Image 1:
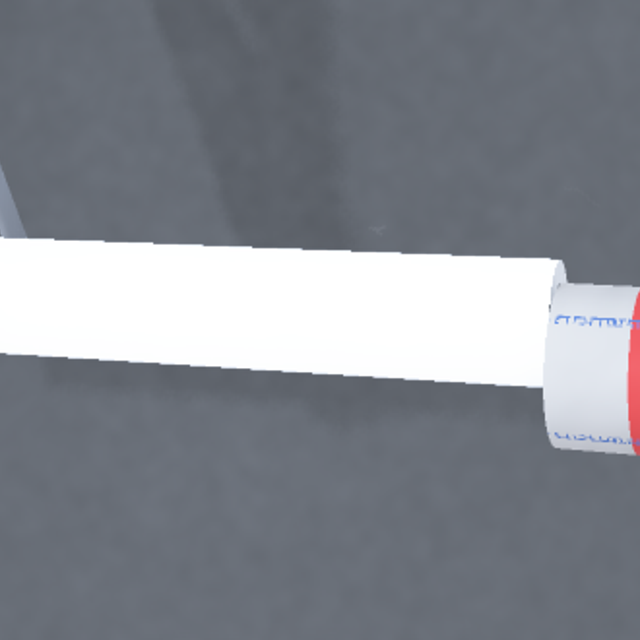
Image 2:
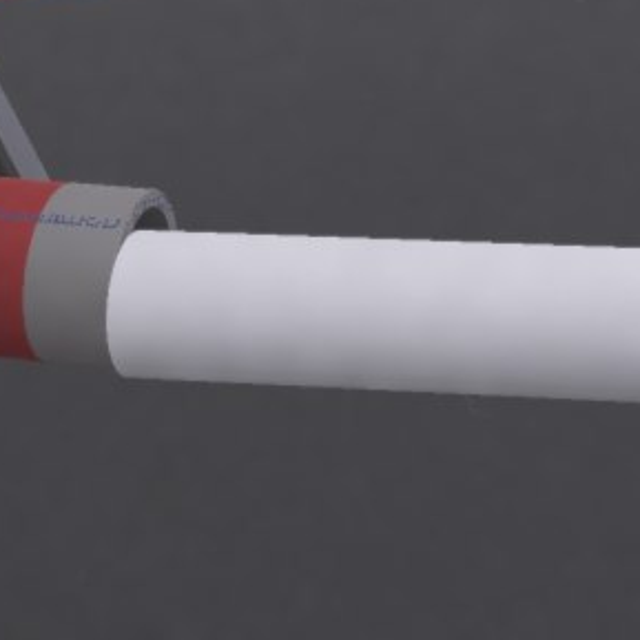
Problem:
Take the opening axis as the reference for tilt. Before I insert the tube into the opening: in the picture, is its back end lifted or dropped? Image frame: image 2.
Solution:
Lifted
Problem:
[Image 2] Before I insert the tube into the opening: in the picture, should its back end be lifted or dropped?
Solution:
Dropped
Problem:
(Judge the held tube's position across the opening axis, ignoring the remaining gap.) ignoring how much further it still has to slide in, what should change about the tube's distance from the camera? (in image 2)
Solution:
make it farther
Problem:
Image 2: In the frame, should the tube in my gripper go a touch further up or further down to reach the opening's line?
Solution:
up
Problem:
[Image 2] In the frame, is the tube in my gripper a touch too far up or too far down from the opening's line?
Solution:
down
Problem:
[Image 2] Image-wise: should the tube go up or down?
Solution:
Up
